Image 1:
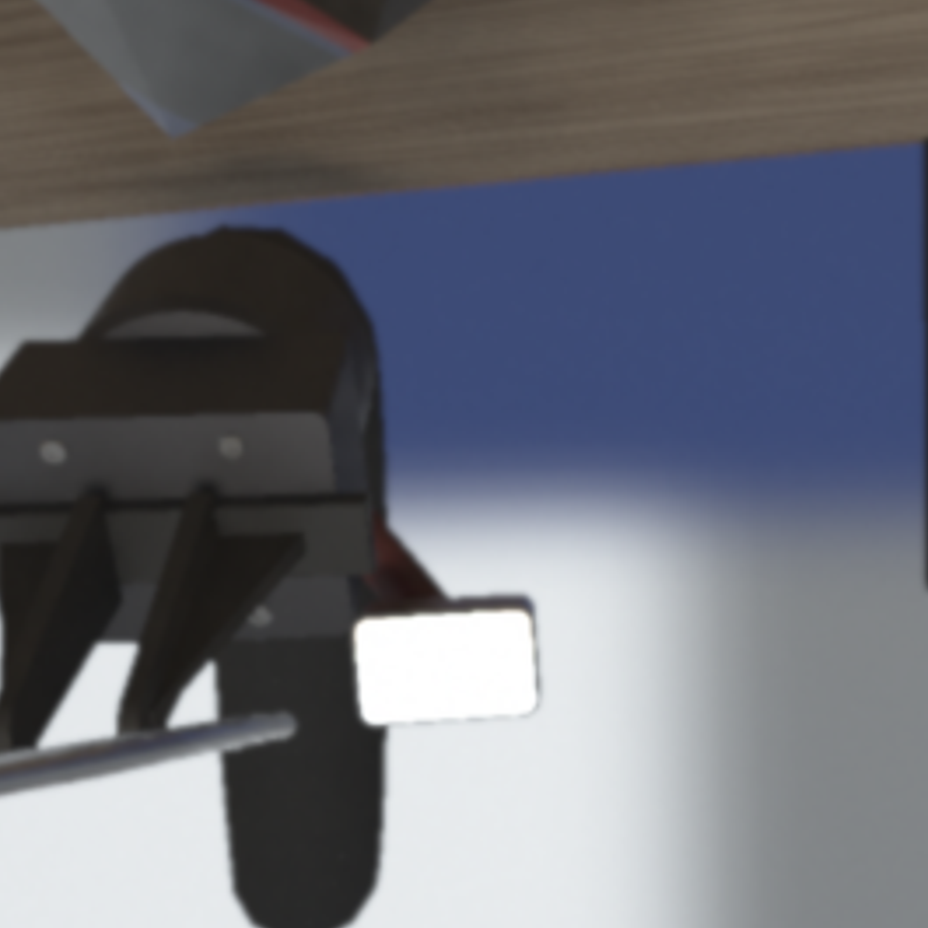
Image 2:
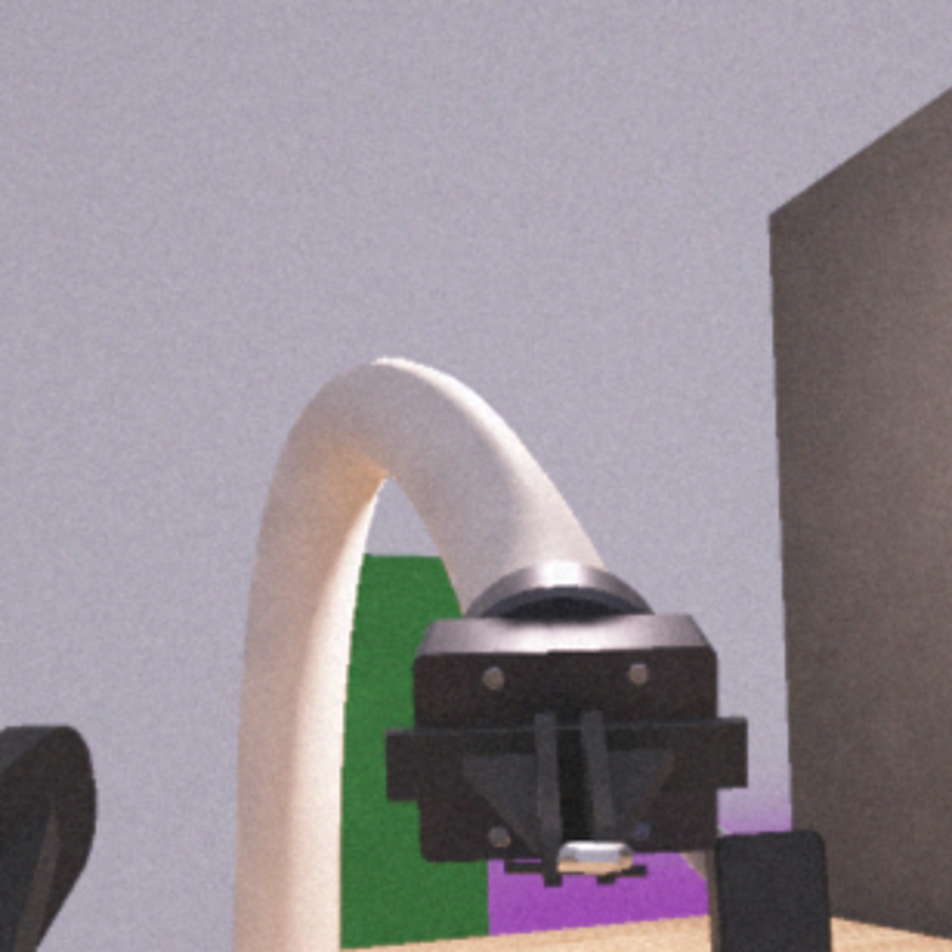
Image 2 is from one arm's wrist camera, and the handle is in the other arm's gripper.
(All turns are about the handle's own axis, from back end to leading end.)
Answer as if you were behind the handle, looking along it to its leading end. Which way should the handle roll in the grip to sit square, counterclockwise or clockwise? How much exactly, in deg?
4° clockwise
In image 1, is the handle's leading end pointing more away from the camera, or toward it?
Away
